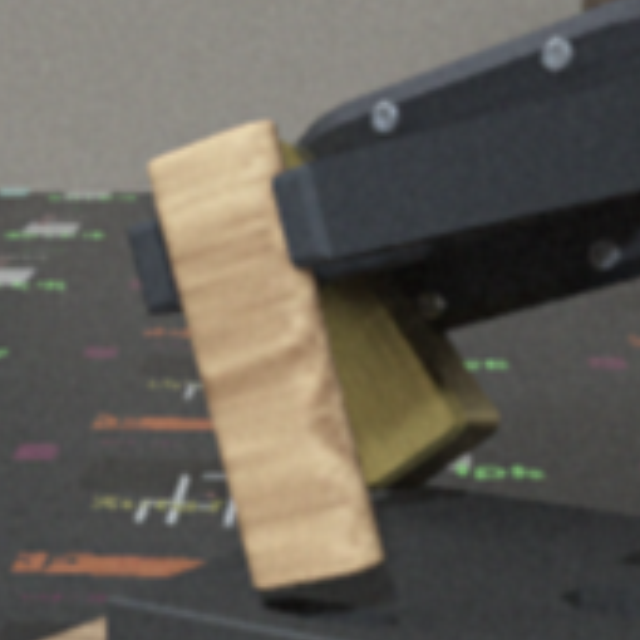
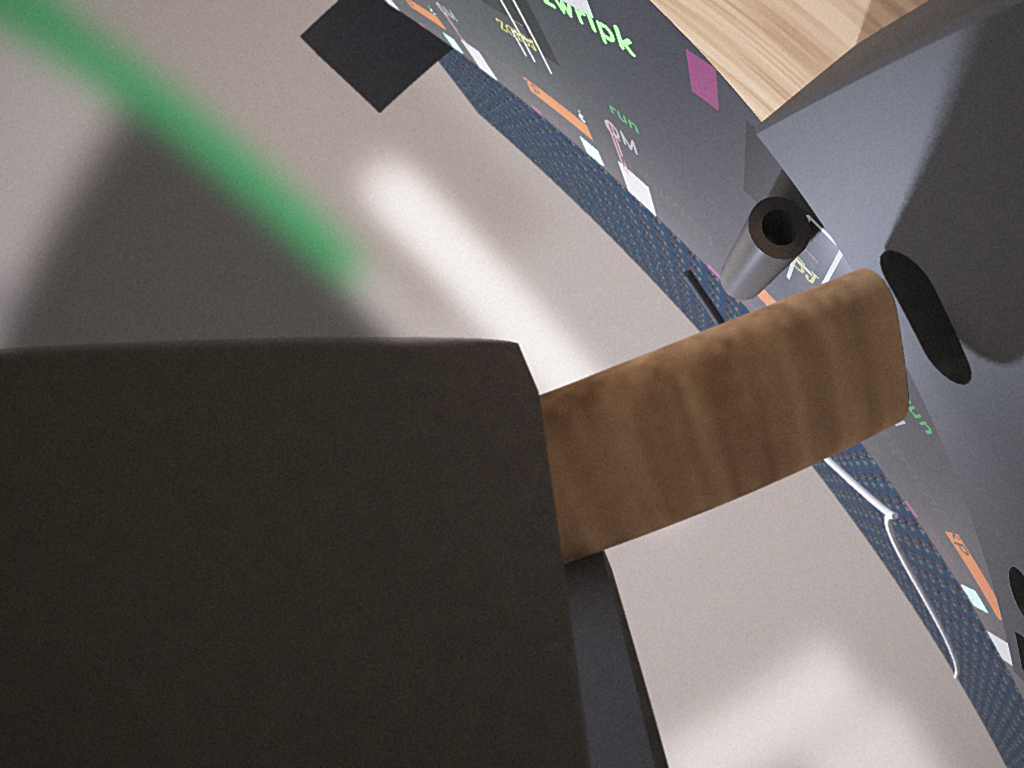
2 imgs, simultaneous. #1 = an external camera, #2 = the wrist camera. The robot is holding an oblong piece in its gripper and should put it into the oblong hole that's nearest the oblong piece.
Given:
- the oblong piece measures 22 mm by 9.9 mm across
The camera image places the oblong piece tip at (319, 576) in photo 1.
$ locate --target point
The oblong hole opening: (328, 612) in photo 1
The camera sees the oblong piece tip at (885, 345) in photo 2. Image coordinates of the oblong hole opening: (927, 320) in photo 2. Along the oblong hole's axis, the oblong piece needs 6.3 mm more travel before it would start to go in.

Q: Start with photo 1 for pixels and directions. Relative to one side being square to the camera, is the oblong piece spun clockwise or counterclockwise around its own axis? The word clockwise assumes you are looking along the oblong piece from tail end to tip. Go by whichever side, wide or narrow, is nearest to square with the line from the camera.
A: Clockwise

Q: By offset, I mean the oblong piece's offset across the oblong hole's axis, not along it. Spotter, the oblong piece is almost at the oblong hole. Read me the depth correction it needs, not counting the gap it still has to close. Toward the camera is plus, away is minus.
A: -2.7 mm

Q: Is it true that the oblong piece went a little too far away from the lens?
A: No

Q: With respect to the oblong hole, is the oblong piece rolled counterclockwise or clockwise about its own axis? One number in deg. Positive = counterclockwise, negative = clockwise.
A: -4

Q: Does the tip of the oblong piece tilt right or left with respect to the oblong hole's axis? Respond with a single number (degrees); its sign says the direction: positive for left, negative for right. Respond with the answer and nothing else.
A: -17

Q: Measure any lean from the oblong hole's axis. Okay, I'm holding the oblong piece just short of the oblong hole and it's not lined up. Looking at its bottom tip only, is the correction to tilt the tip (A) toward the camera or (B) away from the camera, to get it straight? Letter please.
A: B

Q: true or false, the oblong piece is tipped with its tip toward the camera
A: true
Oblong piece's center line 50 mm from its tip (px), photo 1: (238, 257)
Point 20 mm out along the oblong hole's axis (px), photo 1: (336, 485)
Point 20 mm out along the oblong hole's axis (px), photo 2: (828, 421)
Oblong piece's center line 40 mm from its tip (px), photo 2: (613, 460)
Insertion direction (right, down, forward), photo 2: [0.74, -0.64, -0.18]
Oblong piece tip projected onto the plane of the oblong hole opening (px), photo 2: (913, 316)
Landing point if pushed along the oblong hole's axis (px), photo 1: (317, 616)

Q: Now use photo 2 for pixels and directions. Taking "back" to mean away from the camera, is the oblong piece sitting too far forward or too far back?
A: too far back

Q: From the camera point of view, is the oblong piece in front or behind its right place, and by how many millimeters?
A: Behind, 2.6 mm

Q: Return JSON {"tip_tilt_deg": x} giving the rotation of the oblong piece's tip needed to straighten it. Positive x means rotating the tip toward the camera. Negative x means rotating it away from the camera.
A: {"tip_tilt_deg": 10}

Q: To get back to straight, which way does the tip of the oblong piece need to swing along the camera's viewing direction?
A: Toward the camera
